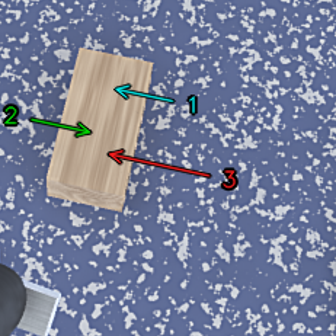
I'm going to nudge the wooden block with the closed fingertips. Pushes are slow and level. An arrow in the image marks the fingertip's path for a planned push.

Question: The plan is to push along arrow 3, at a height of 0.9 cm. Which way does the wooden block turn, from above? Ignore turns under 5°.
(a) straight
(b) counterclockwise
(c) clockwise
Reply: c
